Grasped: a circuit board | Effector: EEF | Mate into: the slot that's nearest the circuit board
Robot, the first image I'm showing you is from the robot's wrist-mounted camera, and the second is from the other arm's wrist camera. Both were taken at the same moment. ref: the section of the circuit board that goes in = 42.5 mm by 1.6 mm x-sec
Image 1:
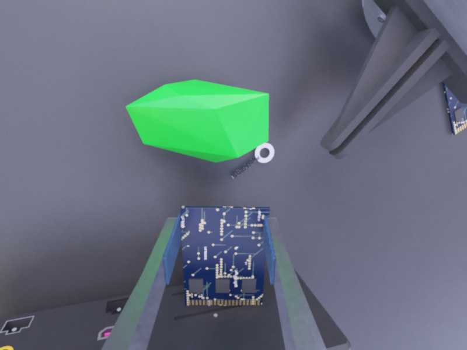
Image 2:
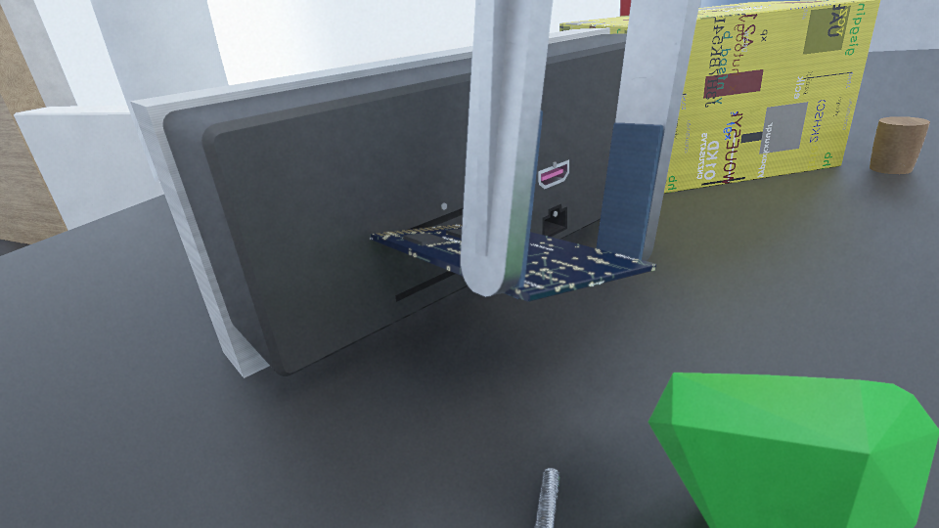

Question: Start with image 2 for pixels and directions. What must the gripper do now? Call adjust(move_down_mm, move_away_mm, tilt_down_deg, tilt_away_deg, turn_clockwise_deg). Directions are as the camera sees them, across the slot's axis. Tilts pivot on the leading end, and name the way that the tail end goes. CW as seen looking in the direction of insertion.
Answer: adjust(-4.4, 3.9, 3, 4, -13)
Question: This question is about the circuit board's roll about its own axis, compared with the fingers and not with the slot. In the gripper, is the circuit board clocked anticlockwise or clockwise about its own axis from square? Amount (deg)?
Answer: Anticlockwise, 2°
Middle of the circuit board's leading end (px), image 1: [223, 304]
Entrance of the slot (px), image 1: [214, 310]
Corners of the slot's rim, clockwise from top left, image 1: [173, 317], [251, 301], [252, 303], [174, 320]
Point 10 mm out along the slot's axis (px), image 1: [213, 295]
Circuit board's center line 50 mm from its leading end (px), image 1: [225, 226]
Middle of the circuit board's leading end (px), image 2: [433, 229]
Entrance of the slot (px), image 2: [445, 218]
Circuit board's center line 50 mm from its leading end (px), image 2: [561, 268]
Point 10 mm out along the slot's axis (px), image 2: [466, 226]
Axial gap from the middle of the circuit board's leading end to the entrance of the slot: 1 mm
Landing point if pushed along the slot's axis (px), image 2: [431, 228]
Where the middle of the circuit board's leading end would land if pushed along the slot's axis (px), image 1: [223, 306]
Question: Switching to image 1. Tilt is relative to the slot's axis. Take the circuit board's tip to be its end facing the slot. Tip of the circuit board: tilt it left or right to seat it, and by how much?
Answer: Right by 2°
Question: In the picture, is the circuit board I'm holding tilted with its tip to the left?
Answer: Yes
